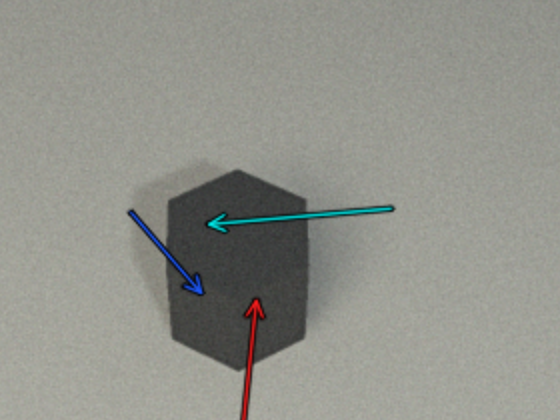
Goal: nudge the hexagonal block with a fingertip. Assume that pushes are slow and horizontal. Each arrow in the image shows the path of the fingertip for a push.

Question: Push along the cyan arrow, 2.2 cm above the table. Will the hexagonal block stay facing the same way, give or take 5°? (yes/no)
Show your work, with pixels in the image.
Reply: The push goes from [391, 208] to [209, 224].
In the image, it goes mostly left.
The center of mass is at [237, 270].
The push's line passes above the center of mass.
Pushing left, above the center of mass, turns it counterclockwise.
Answer: no
